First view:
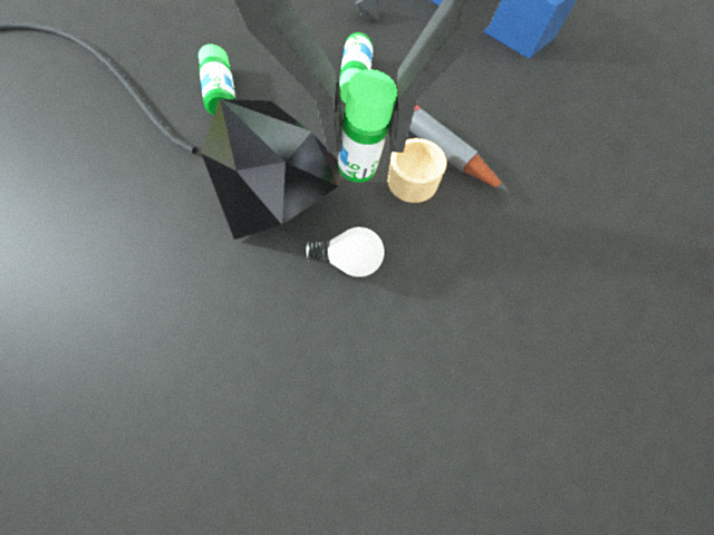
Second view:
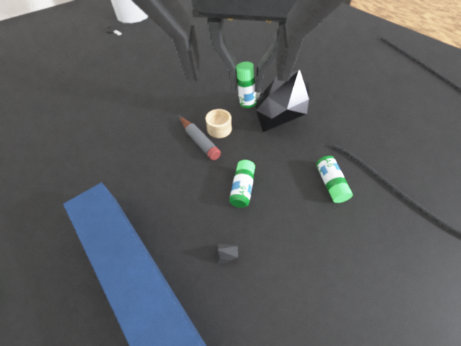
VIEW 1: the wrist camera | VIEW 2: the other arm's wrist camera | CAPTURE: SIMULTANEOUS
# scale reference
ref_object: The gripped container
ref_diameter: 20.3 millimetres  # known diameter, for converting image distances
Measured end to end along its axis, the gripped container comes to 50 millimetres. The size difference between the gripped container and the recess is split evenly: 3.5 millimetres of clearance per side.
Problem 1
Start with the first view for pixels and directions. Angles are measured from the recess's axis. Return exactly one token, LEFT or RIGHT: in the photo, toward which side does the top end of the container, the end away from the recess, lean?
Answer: RIGHT

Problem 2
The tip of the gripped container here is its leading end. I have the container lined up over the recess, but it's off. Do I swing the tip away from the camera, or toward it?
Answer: Toward the camera.

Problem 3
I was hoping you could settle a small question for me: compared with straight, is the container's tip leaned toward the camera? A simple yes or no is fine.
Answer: No

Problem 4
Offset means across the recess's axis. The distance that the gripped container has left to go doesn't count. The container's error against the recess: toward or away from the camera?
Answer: Toward

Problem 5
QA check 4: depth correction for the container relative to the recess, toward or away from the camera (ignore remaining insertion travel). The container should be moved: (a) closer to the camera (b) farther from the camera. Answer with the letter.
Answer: b

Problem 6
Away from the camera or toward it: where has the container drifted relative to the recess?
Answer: Toward it

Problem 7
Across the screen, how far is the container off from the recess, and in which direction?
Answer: 33.5 mm to the left

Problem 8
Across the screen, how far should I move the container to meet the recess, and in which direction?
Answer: 33.5 mm to the right
